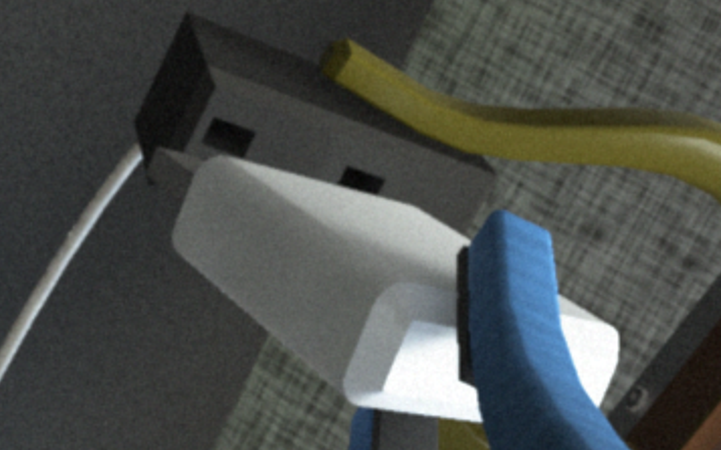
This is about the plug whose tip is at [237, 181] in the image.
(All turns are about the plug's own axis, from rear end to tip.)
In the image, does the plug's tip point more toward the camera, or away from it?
Away
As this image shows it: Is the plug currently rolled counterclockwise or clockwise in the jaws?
Clockwise
